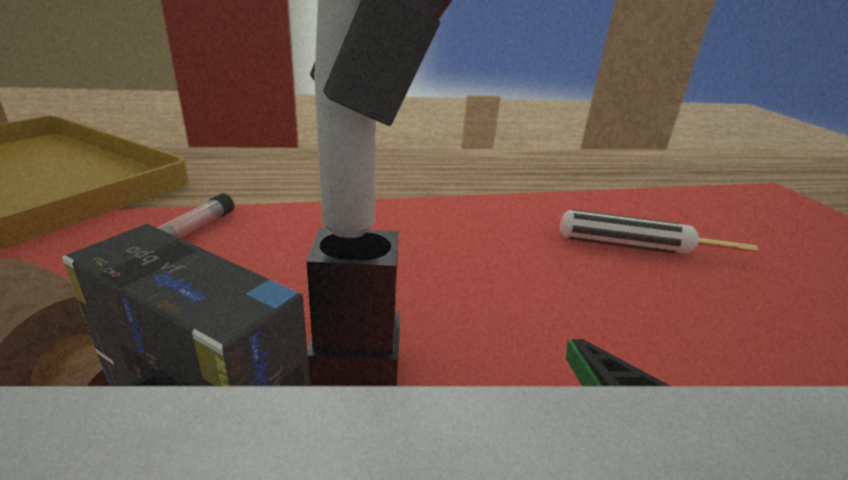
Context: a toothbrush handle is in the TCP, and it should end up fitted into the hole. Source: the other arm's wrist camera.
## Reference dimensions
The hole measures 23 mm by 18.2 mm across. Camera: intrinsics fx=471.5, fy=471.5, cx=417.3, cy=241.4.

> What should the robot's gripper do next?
It's lined up and straight, so push it straight in.
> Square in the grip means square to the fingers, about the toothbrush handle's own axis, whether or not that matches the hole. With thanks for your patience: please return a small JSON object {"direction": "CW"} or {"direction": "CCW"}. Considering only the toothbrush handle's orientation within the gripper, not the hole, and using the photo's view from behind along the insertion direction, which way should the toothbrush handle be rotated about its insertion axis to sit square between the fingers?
{"direction": "CCW"}
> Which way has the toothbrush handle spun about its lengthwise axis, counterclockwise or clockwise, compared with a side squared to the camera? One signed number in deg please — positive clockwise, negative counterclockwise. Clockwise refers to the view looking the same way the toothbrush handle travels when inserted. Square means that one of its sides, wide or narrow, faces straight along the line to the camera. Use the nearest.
8
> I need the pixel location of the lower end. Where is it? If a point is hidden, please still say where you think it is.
[348, 232]
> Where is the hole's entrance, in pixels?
[355, 245]
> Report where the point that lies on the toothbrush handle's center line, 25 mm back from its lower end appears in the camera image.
[347, 156]
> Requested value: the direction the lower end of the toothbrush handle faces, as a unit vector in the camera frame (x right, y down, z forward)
[-0.05, 0.87, 0.49]
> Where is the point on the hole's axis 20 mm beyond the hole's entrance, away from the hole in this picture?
[355, 187]
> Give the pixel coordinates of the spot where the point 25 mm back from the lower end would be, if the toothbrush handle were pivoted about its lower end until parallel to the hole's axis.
[347, 156]
